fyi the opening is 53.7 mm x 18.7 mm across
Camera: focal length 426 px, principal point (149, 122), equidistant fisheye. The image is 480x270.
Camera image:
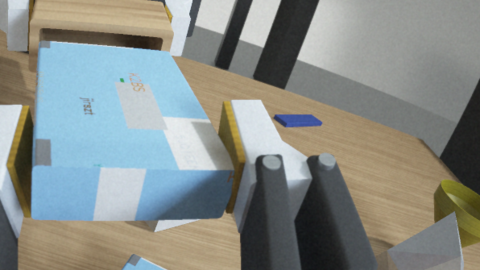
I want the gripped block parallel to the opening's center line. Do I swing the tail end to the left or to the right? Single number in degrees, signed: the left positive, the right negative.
4
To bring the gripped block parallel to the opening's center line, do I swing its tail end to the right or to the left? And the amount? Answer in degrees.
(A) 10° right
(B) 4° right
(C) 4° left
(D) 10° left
C
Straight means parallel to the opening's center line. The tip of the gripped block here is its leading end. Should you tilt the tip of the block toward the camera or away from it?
toward
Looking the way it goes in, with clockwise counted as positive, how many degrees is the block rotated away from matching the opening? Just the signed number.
+2
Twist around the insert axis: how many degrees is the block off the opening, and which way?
2°, clockwise
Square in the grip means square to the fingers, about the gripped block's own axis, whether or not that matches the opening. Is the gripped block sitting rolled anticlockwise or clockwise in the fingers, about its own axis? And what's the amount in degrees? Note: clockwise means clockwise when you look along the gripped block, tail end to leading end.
11° clockwise
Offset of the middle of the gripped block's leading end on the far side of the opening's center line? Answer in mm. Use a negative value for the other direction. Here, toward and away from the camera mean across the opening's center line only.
-2.9
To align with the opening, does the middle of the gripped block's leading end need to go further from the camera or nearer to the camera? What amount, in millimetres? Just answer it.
2.9 mm further
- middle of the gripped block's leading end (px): (103, 66)
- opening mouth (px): (99, 50)
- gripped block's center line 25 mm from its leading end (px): (110, 96)
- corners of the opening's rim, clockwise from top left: (39, 27), (163, 37), (155, 73), (37, 64)
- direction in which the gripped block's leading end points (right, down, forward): [-0.20, -0.54, 0.82]
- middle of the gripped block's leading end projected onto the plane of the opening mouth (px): (101, 45)
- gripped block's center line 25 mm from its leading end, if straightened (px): (106, 104)
